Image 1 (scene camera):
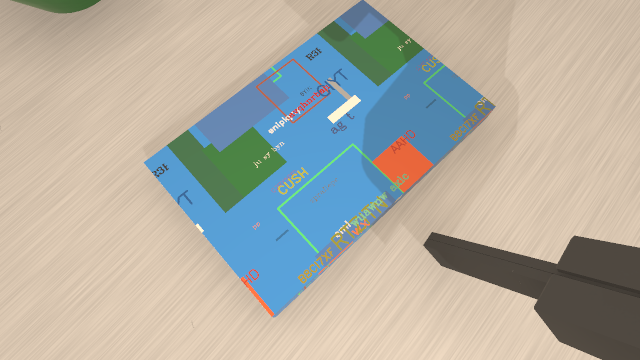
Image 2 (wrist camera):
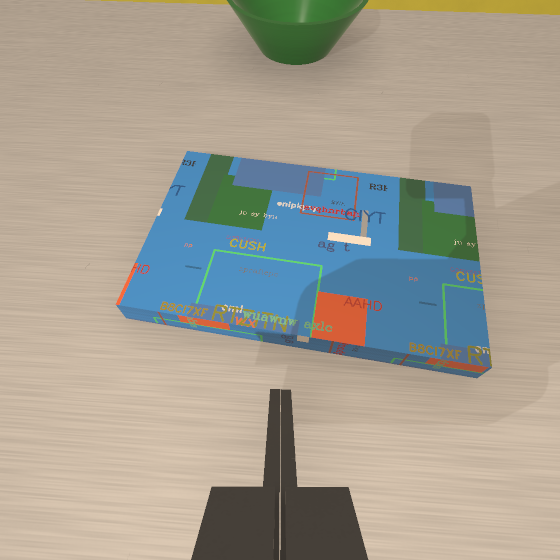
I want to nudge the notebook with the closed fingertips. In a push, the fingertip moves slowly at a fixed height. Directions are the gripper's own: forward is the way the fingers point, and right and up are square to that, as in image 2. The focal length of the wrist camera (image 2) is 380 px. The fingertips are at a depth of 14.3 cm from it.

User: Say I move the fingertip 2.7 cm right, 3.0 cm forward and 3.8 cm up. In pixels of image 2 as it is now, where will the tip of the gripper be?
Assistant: [341, 297]

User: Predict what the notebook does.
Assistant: It slides, and turns counterclockwise by about 15° (seen from above).
